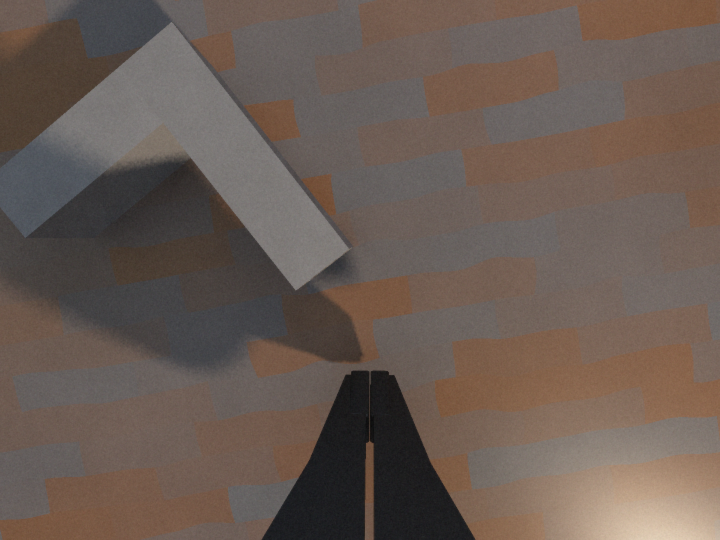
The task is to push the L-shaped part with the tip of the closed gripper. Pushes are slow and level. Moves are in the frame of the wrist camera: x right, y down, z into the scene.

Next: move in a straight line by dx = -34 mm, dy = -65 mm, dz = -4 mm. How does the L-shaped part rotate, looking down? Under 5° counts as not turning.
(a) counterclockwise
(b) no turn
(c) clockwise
a

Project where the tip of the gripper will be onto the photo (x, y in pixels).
(266, 189)

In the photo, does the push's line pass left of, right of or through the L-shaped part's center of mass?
Right of it
